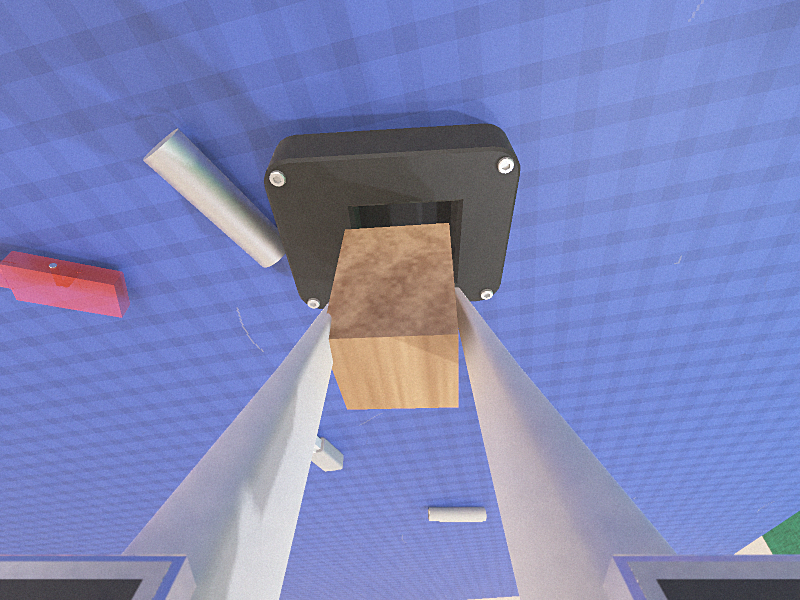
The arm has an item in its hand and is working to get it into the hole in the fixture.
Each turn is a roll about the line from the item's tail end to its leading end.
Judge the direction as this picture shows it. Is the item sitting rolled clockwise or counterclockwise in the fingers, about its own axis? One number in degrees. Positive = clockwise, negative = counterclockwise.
-6
